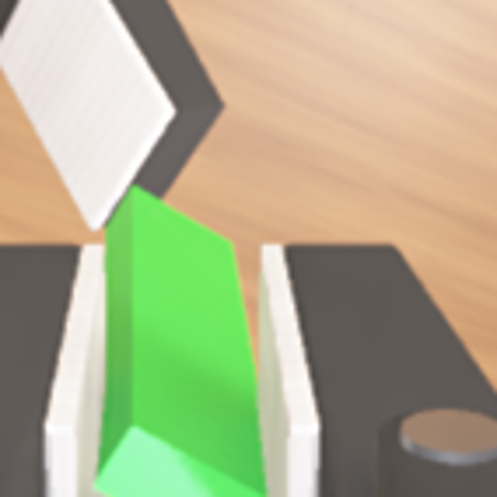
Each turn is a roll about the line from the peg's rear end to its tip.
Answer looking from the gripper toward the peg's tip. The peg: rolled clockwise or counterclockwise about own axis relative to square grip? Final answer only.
clockwise
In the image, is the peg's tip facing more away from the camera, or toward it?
away
